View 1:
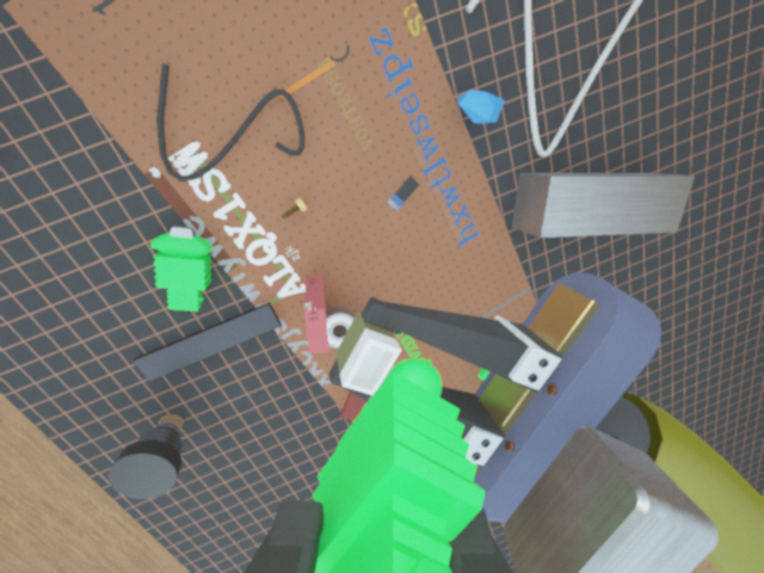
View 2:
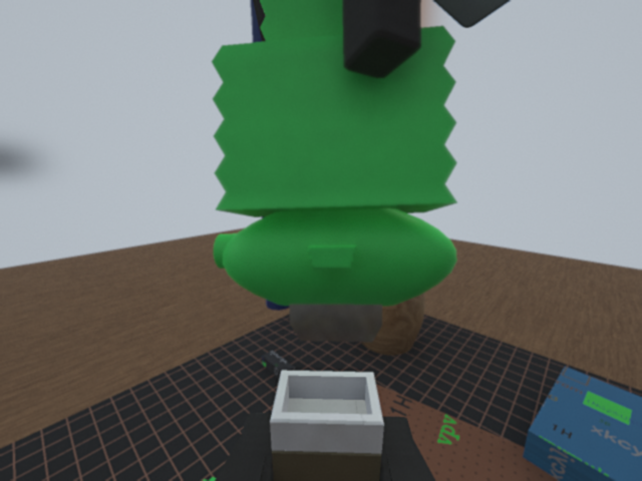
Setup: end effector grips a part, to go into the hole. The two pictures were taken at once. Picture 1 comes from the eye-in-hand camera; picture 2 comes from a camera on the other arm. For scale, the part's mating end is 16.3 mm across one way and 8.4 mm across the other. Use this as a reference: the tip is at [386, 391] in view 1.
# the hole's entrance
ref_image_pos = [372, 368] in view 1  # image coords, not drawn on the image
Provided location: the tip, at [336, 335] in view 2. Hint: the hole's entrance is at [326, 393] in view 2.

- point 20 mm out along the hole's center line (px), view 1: [385, 406]
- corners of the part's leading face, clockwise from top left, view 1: [388, 372], [406, 382], [384, 411], [367, 401]
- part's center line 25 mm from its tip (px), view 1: [385, 448]
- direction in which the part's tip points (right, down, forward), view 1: [0.02, -0.28, 0.96]
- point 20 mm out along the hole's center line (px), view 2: [327, 308]
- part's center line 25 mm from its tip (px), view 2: [334, 203]
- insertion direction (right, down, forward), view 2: [0.00, 0.96, 0.29]
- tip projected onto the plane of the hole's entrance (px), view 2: [335, 397]
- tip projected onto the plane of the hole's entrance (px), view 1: [376, 365]
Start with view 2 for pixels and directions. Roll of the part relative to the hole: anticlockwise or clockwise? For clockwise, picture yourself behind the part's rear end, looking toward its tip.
clockwise
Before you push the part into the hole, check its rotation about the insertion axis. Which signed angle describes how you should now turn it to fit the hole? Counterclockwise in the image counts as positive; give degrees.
+4°
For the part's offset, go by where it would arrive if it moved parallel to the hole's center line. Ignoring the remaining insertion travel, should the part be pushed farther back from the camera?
Yes.
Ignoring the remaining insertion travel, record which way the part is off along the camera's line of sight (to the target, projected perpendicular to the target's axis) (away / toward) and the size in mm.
Toward, 1.0 mm
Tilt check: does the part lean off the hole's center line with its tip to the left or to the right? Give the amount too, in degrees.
2° right
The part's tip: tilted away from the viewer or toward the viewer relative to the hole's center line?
toward
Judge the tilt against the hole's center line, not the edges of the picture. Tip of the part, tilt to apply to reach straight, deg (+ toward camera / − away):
-16°
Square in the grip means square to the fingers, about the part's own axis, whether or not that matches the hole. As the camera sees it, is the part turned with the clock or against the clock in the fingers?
with
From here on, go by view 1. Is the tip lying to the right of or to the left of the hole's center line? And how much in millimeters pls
1.9 mm right
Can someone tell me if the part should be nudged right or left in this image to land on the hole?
It should be nudged left.
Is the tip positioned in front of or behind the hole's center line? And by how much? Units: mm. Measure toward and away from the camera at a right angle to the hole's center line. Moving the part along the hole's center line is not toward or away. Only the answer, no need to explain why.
0.6 mm in front
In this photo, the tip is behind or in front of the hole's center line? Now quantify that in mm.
0.6 mm in front
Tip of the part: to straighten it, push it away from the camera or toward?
Toward
